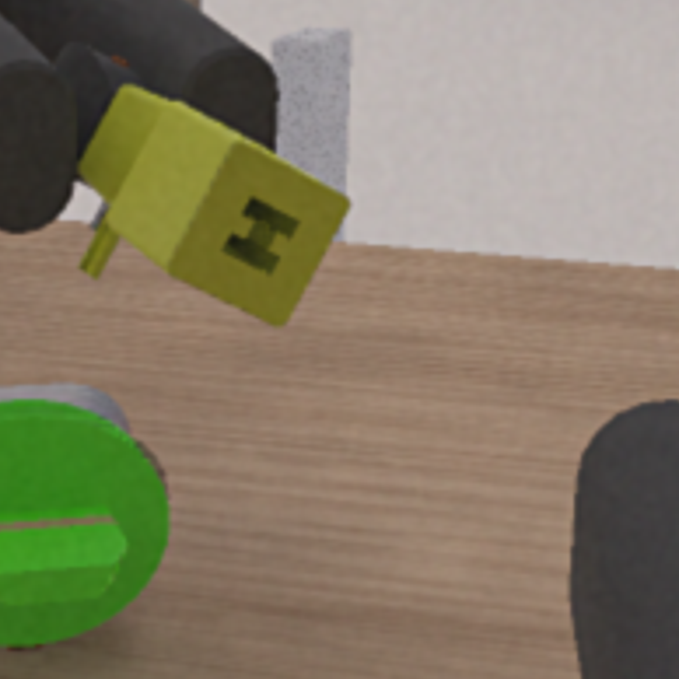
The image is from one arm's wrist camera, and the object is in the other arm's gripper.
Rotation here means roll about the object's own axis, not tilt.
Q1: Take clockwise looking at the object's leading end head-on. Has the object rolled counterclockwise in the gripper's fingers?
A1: No
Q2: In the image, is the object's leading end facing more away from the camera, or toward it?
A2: Toward
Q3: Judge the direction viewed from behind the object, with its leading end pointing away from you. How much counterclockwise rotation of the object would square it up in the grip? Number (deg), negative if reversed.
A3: -31
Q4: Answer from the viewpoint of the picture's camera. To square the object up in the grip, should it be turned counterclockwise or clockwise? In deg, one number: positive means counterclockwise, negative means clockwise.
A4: 31
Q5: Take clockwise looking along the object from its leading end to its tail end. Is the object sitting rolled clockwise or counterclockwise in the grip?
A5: Clockwise
